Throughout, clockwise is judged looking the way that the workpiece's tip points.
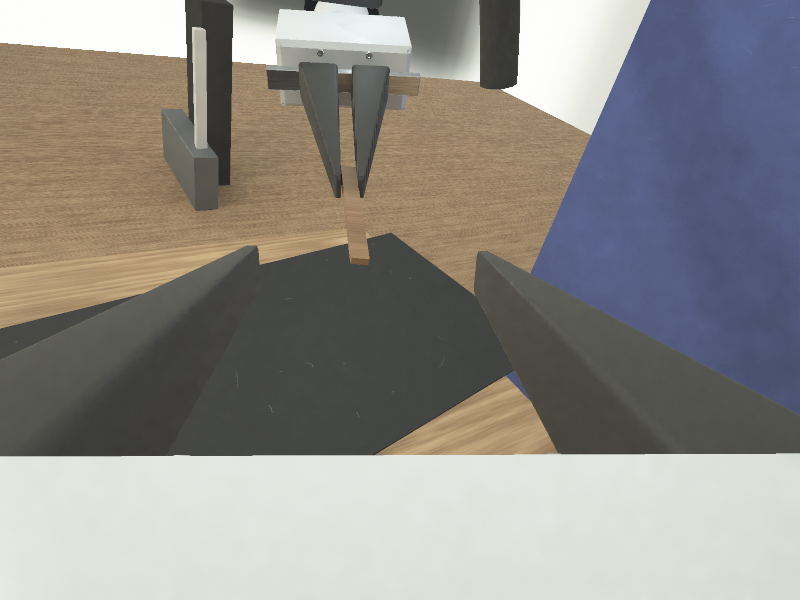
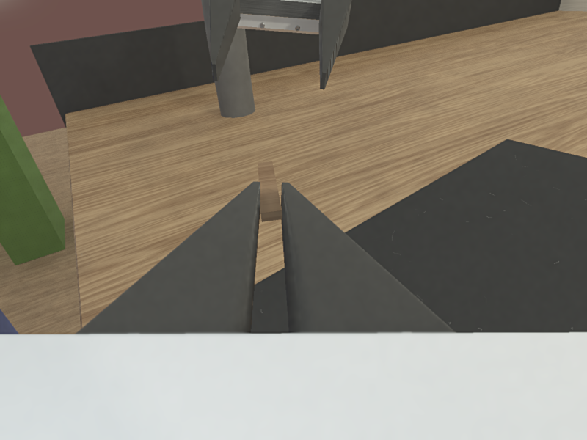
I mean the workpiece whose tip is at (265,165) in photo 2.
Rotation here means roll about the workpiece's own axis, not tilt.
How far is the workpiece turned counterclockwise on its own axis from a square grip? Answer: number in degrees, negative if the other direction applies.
9
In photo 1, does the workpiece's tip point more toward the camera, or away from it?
toward
